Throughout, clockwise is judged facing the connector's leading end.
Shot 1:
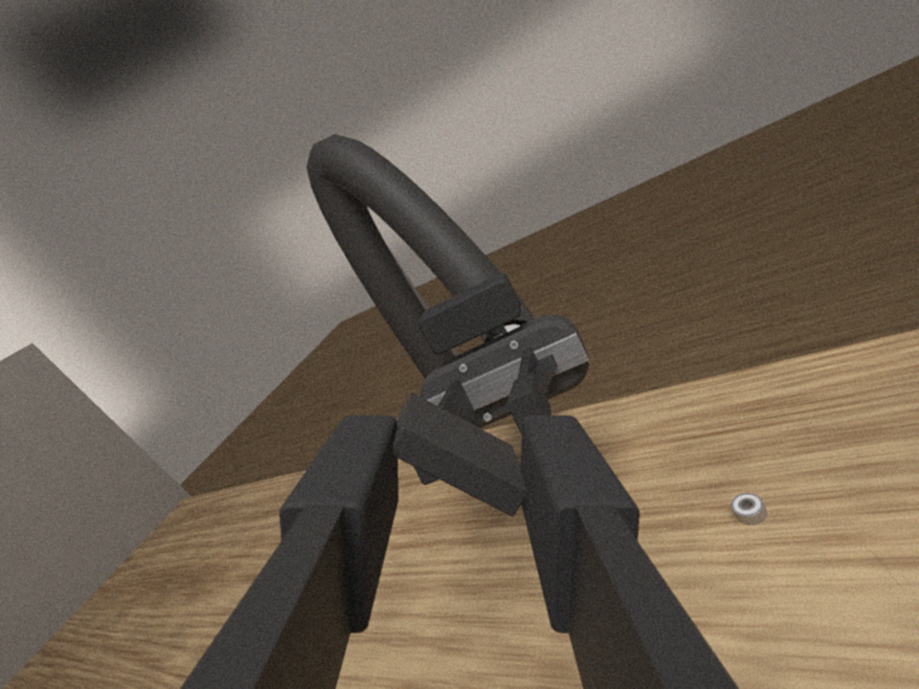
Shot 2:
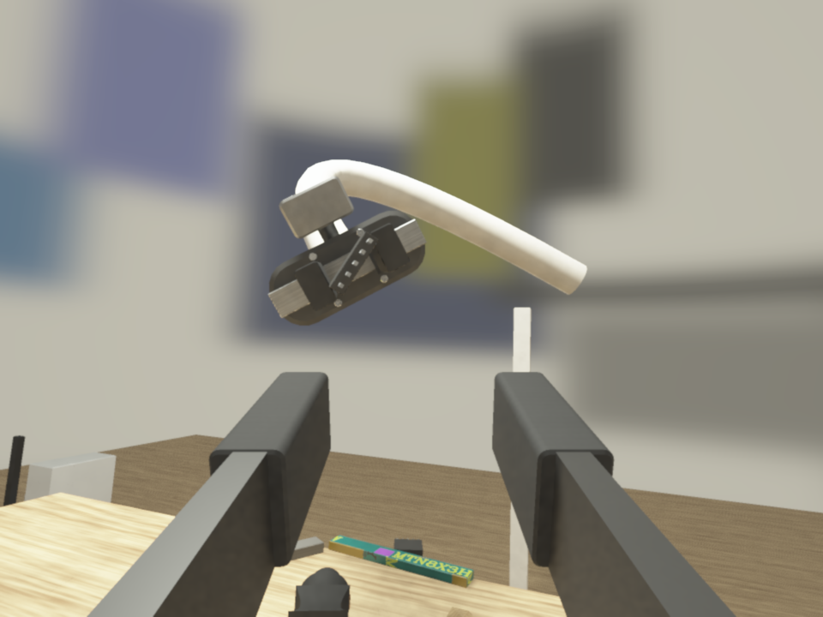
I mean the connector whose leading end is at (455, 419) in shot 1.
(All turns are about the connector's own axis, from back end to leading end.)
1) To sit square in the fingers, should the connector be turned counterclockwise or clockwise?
clockwise
